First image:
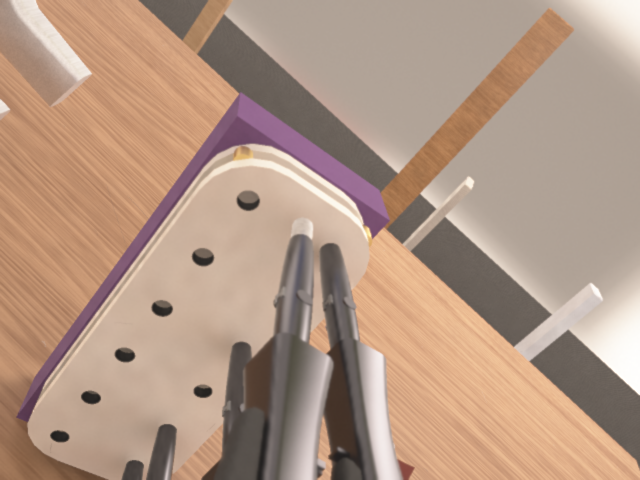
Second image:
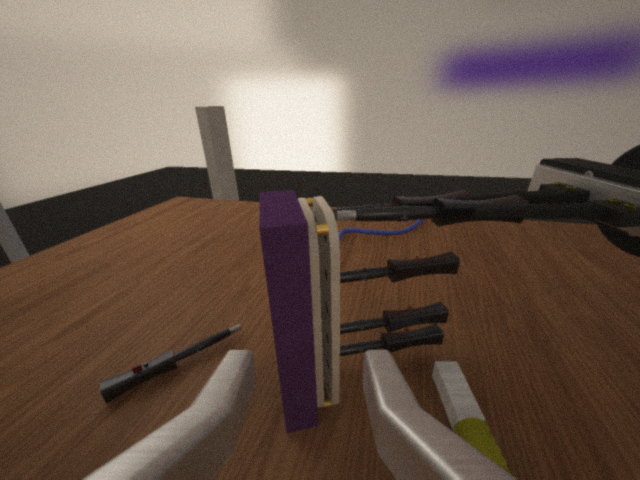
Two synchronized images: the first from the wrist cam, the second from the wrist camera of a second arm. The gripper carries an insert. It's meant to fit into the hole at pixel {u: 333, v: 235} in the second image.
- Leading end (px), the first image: [302, 226]
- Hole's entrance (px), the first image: [248, 200]
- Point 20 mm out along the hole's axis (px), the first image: [245, 242]
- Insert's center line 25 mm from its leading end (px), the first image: [297, 280]
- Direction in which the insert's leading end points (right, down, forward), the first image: [0.02, -0.49, 0.87]
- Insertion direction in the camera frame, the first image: [-0.07, -0.53, 0.85]
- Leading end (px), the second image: [337, 216]
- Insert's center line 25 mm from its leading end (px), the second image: [384, 214]
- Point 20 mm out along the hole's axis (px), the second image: [374, 231]
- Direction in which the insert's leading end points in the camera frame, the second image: [-1.00, 0.04, -0.07]
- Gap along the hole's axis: 5.0 mm
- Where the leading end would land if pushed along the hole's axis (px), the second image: [327, 216]
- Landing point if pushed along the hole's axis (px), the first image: [301, 216]
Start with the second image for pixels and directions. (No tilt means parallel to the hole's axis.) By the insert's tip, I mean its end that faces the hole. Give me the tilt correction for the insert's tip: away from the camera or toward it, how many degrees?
Toward the camera, 5°
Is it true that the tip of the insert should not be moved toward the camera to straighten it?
No
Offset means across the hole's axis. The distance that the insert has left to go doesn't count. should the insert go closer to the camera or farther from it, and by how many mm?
closer to the camera, 10.9 mm
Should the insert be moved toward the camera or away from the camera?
toward the camera
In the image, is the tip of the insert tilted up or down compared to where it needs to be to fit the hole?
up
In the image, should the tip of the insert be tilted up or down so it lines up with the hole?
down
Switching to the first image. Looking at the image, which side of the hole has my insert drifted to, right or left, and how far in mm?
Right, 13.5 mm
